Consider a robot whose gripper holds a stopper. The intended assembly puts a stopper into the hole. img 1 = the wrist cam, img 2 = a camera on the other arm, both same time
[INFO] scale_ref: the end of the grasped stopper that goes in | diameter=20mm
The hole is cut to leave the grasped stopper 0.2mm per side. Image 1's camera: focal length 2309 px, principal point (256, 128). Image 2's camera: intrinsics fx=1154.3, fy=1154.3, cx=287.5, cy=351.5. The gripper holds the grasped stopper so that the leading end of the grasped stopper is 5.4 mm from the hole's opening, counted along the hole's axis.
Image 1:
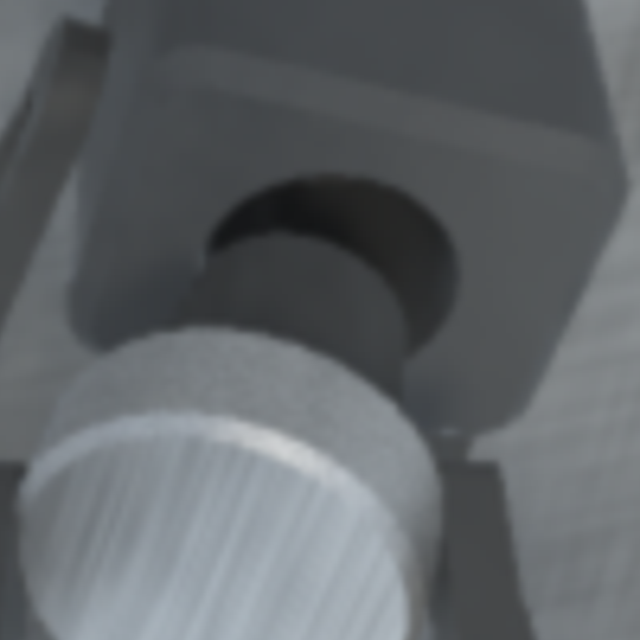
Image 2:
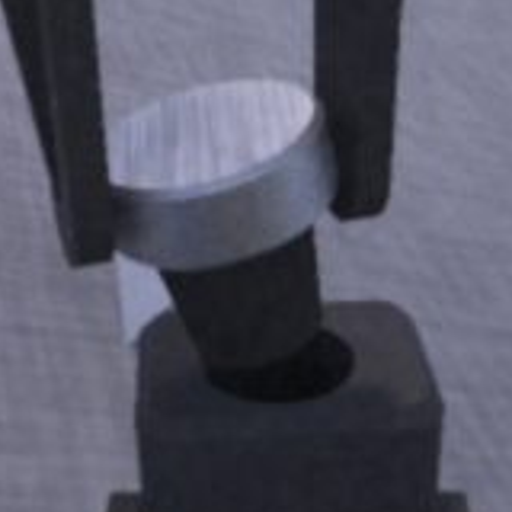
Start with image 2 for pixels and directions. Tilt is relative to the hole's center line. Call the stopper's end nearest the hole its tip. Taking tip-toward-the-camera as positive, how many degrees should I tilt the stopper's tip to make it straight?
4.1 degrees

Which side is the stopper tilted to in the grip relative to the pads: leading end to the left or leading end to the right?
Right

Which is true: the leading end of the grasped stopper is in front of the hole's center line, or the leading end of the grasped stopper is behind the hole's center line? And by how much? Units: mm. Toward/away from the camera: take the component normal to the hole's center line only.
0.8 mm in front

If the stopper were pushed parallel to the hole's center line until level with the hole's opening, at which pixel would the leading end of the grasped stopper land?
(259, 363)

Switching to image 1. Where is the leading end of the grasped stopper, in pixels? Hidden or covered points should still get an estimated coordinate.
(296, 325)

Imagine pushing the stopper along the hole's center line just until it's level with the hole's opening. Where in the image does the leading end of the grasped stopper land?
(294, 280)

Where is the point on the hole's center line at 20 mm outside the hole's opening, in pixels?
(337, 459)

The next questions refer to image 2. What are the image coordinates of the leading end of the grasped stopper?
(258, 327)

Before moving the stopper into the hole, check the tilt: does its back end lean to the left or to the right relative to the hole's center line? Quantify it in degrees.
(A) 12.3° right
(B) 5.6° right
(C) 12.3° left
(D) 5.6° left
C

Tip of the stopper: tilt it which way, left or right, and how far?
12.3° to the left

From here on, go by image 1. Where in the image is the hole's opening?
(327, 281)

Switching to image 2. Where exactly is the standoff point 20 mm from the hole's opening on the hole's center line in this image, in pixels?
(276, 219)

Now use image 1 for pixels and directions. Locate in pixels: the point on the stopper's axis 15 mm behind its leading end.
(252, 458)

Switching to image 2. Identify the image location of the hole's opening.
(277, 359)
